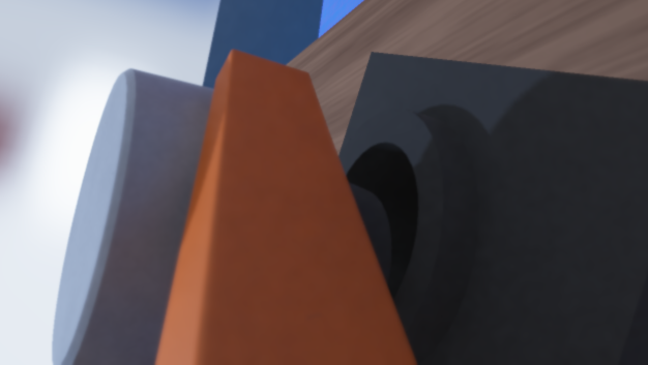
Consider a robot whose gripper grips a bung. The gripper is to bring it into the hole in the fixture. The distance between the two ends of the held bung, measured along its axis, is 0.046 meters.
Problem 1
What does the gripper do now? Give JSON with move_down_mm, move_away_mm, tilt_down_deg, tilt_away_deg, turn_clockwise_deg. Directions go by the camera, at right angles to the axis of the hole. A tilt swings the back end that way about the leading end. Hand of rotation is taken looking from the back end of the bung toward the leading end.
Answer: {"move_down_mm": -5.6, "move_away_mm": 3.6, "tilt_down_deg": -3, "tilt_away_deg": 1, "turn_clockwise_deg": 0}

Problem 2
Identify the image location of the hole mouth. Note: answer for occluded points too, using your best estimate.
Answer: [365, 231]

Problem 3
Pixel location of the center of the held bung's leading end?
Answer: [352, 261]

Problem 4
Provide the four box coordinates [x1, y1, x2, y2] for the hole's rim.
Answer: [323, 142, 418, 326]

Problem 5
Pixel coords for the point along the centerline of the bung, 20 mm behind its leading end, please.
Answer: [245, 241]

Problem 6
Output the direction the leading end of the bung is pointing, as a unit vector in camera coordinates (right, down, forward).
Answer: [0.93, 0.24, 0.29]

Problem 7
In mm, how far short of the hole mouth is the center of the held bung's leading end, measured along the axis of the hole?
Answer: 3.2 mm

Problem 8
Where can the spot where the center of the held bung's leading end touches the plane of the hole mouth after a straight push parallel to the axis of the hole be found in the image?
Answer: [368, 265]

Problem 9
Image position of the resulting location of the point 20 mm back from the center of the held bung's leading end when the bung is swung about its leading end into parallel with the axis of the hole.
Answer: [245, 235]
